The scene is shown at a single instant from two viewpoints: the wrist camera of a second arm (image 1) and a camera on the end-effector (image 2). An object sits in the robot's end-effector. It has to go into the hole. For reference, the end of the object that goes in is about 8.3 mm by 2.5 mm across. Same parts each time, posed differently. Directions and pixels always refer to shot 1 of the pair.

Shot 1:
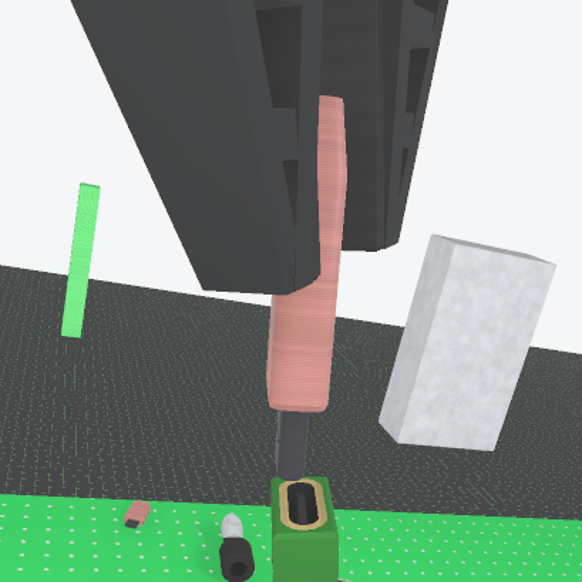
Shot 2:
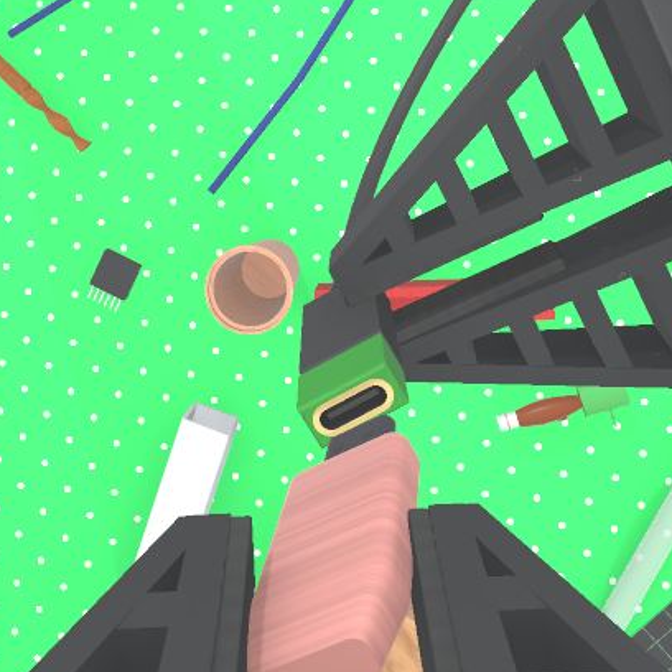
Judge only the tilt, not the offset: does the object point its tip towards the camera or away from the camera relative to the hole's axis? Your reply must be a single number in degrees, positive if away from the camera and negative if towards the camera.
-7.7
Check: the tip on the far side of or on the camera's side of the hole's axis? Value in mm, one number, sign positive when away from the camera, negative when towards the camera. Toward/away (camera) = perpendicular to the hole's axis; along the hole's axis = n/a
-0.4
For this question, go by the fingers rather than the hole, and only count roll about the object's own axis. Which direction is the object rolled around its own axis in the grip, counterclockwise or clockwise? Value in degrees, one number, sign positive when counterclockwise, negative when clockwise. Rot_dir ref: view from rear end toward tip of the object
28.6
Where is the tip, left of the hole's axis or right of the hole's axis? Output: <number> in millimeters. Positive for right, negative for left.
-1.3
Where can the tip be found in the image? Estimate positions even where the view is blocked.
[288, 467]
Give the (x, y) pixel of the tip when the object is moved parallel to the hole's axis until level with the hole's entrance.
[289, 504]
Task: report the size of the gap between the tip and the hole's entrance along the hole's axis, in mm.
3.9 mm

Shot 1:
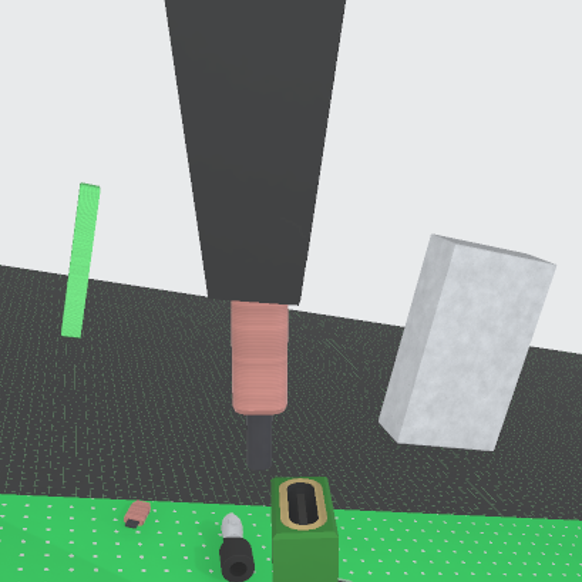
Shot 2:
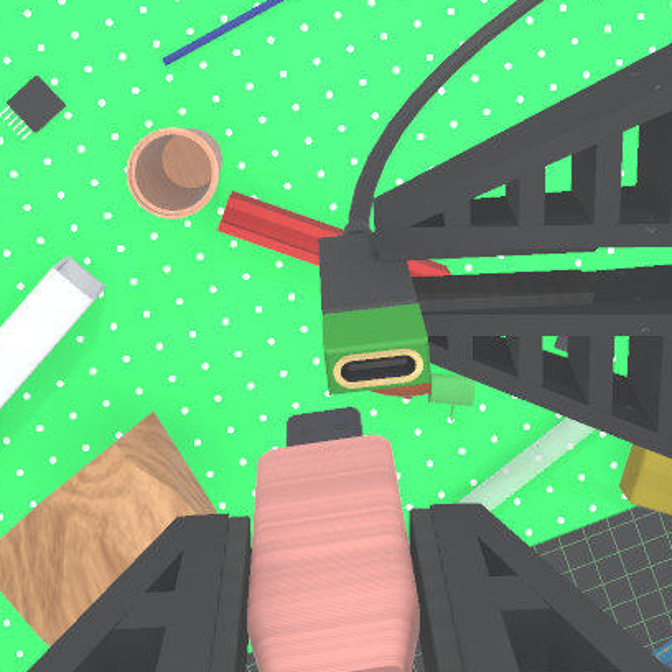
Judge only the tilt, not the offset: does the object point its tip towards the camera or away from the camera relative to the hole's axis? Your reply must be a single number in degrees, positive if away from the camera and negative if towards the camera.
0.4
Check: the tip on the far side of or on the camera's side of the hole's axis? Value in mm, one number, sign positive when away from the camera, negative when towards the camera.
6.6
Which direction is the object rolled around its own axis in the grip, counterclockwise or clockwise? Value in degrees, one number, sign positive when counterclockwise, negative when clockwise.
6.4
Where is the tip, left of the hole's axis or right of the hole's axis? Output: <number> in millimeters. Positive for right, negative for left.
-4.3
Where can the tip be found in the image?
[258, 454]
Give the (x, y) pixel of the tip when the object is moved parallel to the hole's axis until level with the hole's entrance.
[259, 472]
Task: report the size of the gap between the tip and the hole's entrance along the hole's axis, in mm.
2.2 mm

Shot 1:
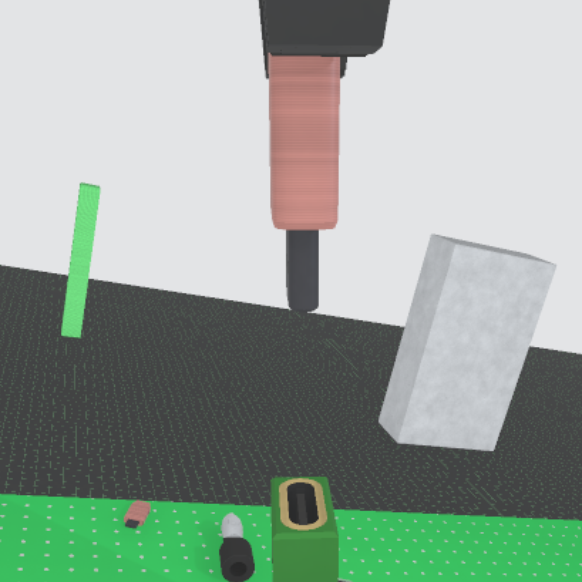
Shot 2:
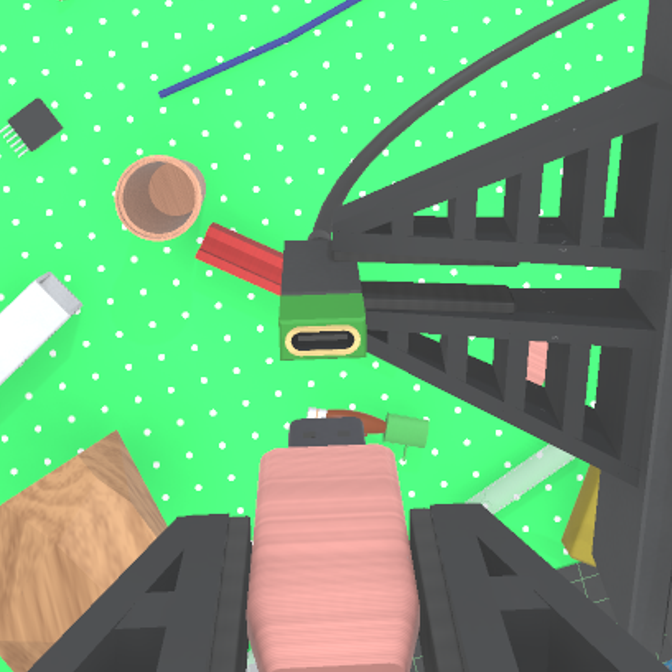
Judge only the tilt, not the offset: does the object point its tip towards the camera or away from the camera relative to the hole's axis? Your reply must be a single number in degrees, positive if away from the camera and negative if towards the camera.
0.0
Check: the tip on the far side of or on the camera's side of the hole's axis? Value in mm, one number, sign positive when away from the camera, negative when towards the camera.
0.0
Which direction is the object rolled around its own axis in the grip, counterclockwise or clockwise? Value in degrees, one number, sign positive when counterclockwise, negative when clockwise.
0.0
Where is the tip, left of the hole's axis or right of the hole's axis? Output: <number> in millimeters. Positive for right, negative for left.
0.0
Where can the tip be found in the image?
[301, 301]
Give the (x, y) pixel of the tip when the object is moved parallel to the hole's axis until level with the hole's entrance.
[302, 502]
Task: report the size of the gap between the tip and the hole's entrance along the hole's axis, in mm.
19.7 mm

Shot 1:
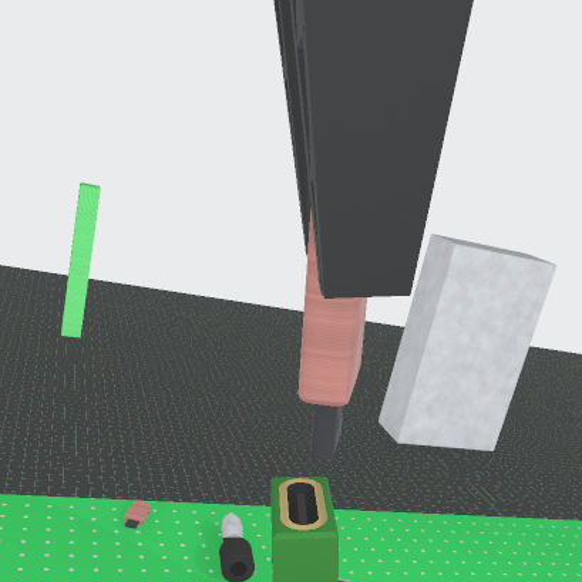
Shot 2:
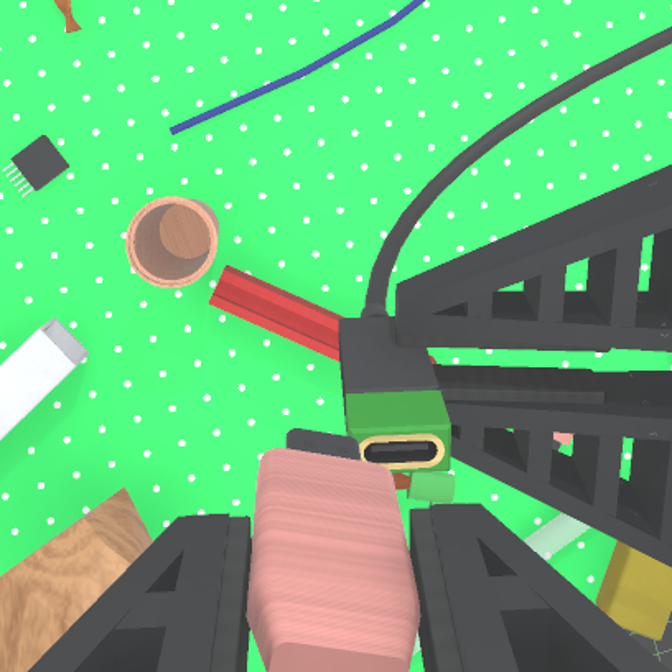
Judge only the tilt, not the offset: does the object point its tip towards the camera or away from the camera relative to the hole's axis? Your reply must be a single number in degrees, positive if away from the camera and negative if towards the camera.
0.6
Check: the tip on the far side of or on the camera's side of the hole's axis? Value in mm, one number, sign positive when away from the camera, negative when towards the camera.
9.2
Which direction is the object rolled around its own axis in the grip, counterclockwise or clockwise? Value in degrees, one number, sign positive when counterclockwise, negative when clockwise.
-13.1
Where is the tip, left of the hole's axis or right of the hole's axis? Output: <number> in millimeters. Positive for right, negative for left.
2.4
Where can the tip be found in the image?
[325, 444]
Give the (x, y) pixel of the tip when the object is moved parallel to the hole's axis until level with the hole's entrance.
[325, 461]
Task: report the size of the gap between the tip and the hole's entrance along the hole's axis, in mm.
2.1 mm
